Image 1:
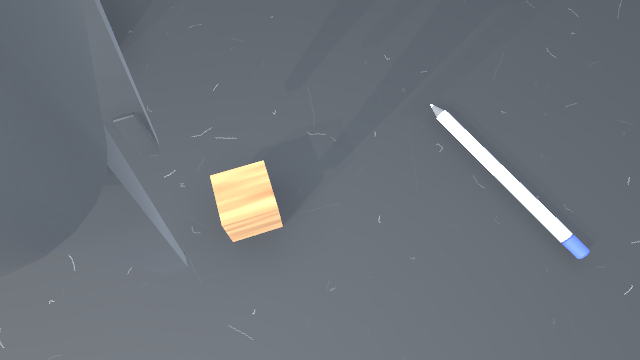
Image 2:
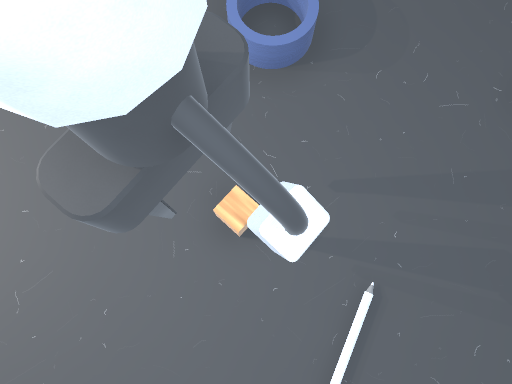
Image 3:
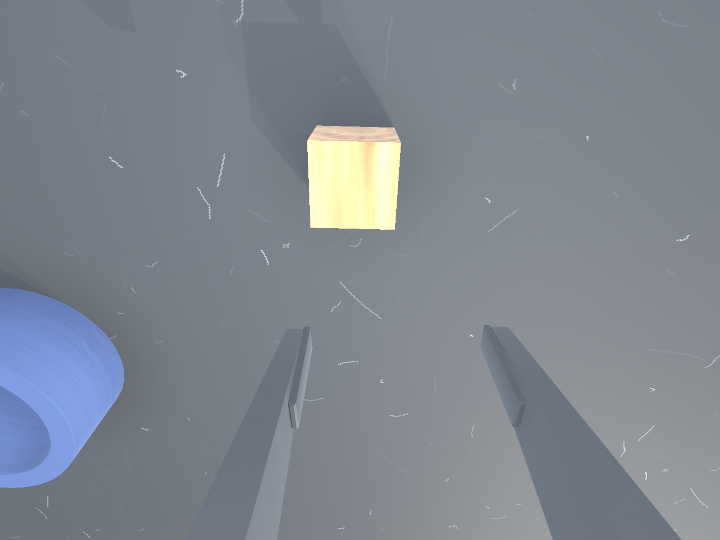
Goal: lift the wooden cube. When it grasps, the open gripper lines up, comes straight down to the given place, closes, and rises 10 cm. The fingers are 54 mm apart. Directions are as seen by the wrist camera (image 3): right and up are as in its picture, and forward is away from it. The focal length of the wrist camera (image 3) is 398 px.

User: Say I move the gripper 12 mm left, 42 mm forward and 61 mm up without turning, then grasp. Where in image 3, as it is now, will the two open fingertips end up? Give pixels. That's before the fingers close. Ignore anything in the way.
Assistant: (295, 175) and (422, 174)

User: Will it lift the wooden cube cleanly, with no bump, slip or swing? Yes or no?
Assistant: Yes
